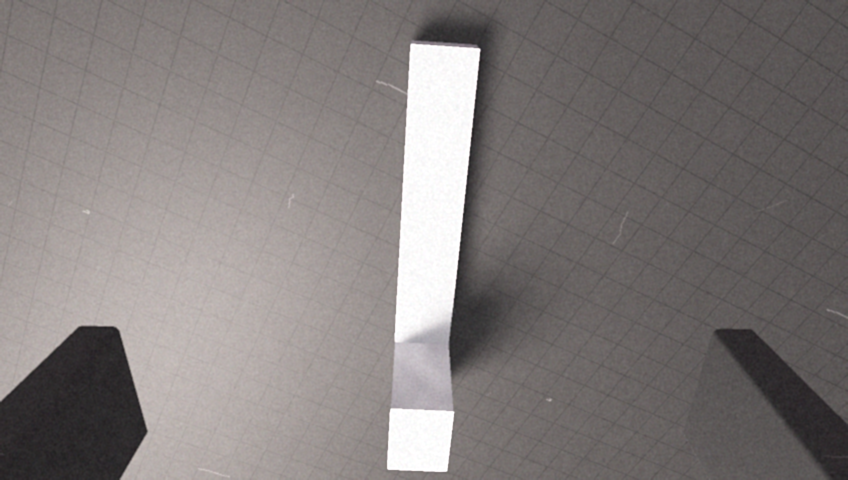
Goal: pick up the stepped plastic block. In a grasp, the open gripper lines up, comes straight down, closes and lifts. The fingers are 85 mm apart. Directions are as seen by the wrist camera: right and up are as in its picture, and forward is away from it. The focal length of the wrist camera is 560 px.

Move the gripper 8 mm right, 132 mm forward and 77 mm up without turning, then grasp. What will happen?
It's held firmly, and lifts cleanly.
